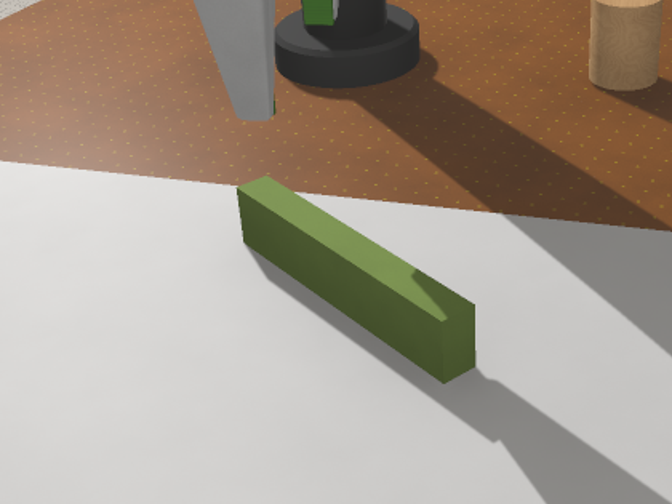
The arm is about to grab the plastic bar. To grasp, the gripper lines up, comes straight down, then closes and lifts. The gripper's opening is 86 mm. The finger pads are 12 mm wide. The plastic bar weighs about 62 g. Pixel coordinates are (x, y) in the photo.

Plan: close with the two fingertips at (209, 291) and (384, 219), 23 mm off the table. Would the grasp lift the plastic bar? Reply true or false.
true
